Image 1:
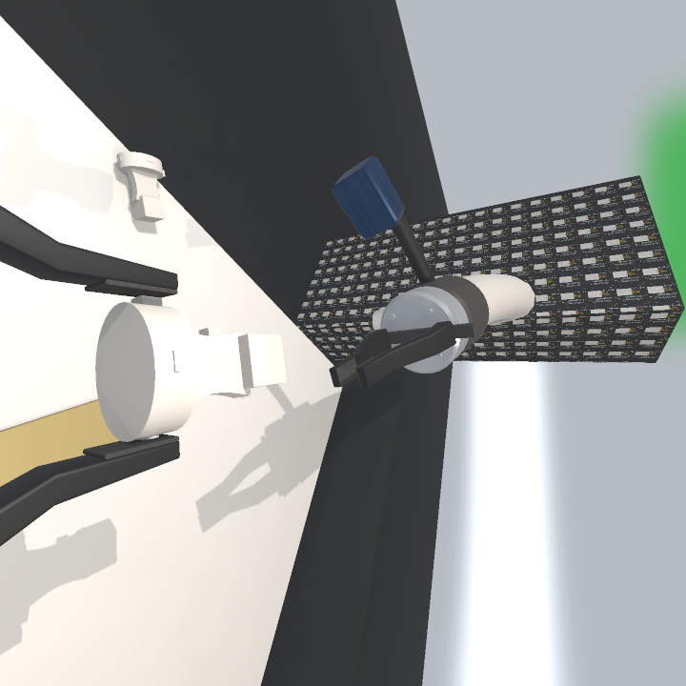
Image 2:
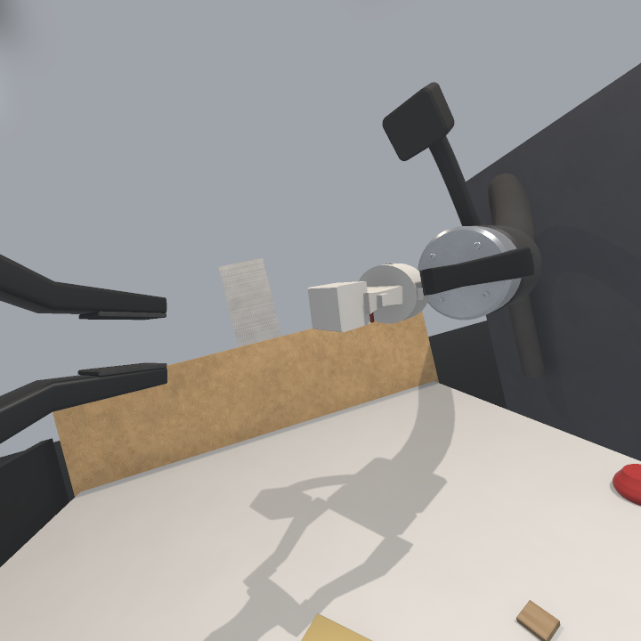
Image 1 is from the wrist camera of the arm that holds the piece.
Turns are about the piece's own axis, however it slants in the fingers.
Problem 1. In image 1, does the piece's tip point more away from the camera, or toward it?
away

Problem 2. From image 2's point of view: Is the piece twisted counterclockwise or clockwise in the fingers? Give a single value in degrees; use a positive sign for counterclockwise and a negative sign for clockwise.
-7.0

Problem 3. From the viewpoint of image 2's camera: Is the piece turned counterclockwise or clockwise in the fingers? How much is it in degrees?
7.0° clockwise
